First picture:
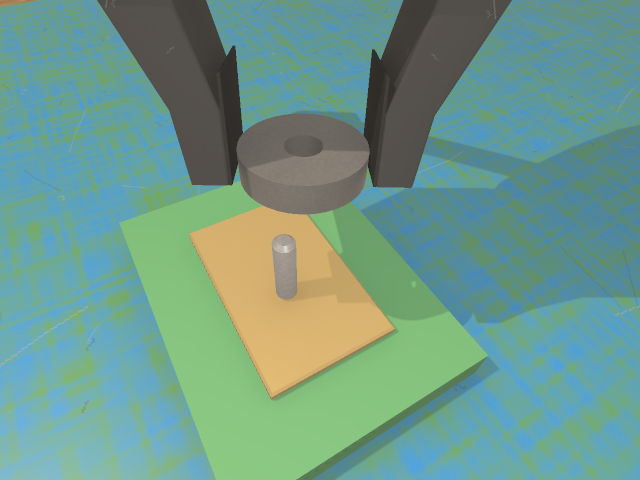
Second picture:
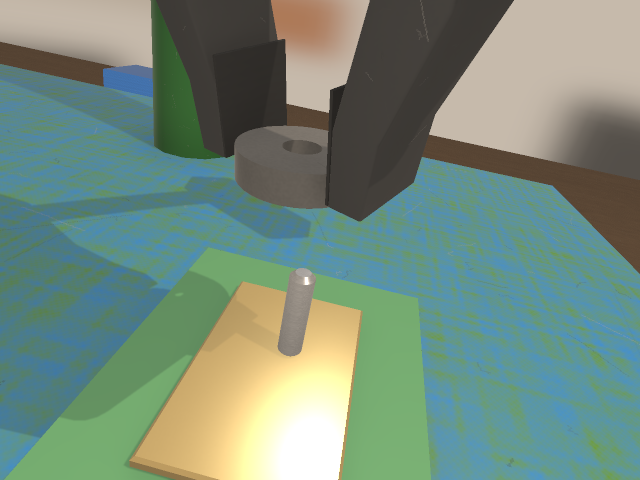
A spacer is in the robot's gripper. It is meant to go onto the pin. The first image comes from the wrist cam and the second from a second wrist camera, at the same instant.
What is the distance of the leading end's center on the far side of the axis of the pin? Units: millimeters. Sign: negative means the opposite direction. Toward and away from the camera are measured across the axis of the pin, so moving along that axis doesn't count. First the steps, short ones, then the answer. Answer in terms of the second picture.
The second picture: leading end at (299,178), pin at (303,272)
The first picture: leading end at (303,174), pin at (283,240)
Let g be the gap along the axis, d the offset away from the second picture's camera, and s the offset to the right in the second picture
s ≈ -5.6 mm
In the second picture it looks 24.1 mm out along the axis: 0.84 g + 0.54 d + 0.01 s = 24.1
In the first picture it looks 17.5 mm out along the axis: 0.64 g - 0.65 d - 0.41 s = 17.5
Solving: g = 26.8 mm, d = 3.0 mm
=> 3.0
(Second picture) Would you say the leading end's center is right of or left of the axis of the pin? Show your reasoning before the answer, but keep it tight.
Leading end at (299,178), pin at (303,272)
Gap along the axis ≈ 26.8 mm
Pushed straight on, it lands at (285,263)
Its miss has a component of 19.1 px left
Scale that way ≈ 3.43 px/mm
Offset = 19.1 / 3.43 = 5.6 mm
=> left
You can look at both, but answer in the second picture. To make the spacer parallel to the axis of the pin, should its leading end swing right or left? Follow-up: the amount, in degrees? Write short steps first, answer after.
Leading end at (299,178)
10 mm back along its center line: (302,142)
If it were straight, that would be at (305,142)
The difference has a component of 2.5 px left
At about 3.96 px/mm, that's 2.5 / 3.96 = 0.6 mm
Its back end leans asin(0.6 / 10) = 3° that way, so its leading end points right
=> 3 deg left
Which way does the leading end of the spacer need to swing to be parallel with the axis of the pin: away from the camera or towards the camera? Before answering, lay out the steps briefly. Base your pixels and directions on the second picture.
Leading end at (299,178)
10 mm back along its center line: (302,142)
If it were straight, that would be at (305,142)
The difference has a component of 0.7 px towards the camera
At about 1.07 px/mm, that's 0.7 / 1.07 = 0.7 mm
Its back end leans asin(0.7 / 10) = 4° that way, so its leading end points away from the camera
=> towards
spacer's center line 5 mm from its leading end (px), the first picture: (303,158)
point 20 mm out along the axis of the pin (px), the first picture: (280,194)
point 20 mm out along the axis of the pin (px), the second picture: (315,210)
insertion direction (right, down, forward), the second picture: [-0.17, 0.87, 0.47]
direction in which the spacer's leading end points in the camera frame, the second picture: [-0.11, 0.84, 0.53]
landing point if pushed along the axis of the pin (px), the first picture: (303,238)
